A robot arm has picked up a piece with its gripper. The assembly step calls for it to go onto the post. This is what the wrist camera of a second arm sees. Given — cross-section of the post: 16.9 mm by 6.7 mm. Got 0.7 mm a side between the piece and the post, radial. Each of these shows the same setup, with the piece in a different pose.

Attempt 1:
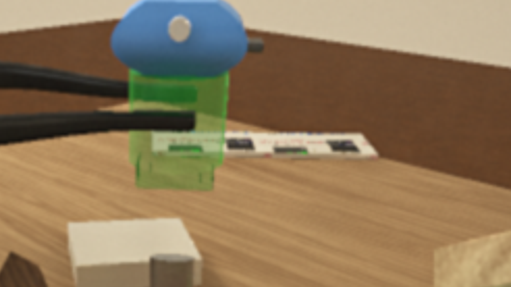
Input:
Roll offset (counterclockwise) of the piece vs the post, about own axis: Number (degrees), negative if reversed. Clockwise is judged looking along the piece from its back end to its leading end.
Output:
0
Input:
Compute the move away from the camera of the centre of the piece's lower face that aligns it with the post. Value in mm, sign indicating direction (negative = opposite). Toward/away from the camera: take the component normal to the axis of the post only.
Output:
0.0
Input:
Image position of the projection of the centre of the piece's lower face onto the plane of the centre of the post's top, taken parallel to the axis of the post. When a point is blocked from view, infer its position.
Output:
[172, 257]

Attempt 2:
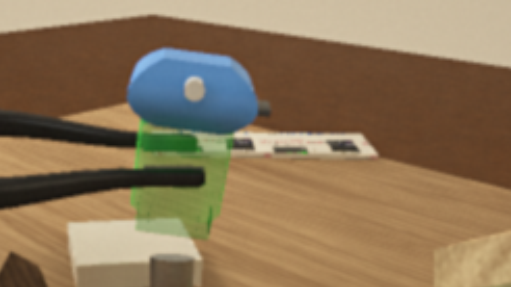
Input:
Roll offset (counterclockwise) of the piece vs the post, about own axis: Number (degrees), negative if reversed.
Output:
1
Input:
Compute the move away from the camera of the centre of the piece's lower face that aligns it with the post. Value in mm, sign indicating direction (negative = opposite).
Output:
0.0
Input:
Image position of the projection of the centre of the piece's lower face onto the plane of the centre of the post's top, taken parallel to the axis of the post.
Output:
[170, 257]

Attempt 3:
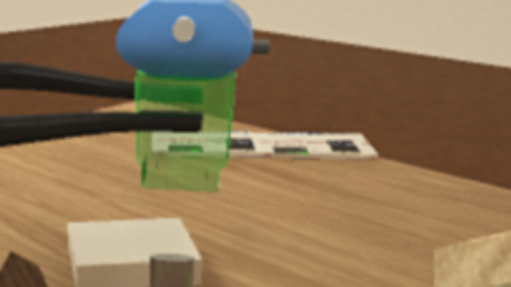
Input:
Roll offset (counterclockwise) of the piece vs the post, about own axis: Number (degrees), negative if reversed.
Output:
-3
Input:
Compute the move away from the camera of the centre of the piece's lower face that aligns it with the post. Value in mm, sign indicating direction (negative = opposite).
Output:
0.1
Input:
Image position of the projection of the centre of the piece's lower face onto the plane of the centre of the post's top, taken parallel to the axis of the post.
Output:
[178, 257]

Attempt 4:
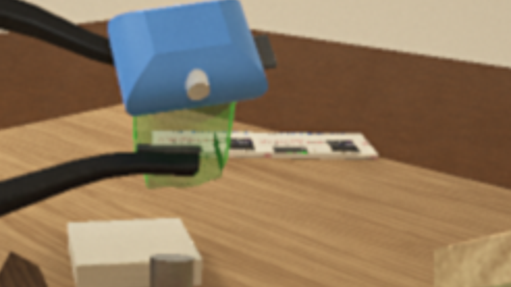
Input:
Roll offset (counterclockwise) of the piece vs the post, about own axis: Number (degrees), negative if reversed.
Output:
14
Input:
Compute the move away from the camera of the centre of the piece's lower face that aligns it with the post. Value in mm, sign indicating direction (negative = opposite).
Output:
-1.1
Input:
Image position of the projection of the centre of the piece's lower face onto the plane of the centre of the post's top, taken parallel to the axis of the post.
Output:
[176, 256]

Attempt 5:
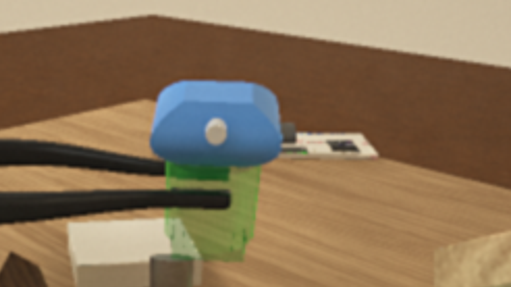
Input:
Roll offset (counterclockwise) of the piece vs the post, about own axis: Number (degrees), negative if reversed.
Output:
-1
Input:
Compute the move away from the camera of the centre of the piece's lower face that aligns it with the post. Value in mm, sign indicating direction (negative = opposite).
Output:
-1.4
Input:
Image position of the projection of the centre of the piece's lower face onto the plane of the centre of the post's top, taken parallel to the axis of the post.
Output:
[207, 257]

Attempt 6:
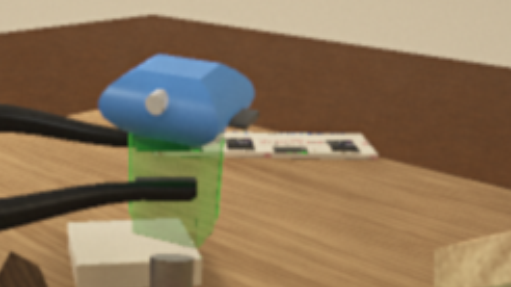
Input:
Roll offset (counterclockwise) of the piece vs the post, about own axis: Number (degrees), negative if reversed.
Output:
-22
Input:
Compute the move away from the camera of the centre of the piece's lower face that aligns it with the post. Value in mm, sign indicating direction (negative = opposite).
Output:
0.0
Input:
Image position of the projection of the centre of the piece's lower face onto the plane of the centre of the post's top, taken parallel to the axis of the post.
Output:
[172, 257]

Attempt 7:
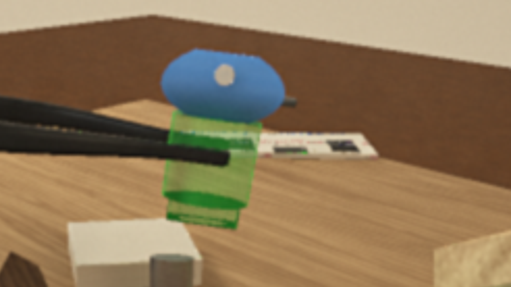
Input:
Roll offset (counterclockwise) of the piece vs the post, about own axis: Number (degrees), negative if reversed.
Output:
-1
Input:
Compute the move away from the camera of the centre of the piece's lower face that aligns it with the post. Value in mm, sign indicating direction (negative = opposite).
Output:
-11.3
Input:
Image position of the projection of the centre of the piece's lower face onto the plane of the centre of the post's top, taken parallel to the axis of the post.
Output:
[200, 246]

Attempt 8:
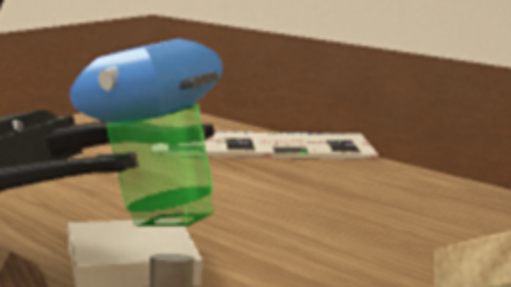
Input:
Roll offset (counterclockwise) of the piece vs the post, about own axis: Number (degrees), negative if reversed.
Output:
-38
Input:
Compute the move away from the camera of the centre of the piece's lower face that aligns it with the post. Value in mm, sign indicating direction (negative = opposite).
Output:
0.1
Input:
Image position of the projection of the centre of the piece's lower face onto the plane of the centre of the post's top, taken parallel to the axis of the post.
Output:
[172, 257]
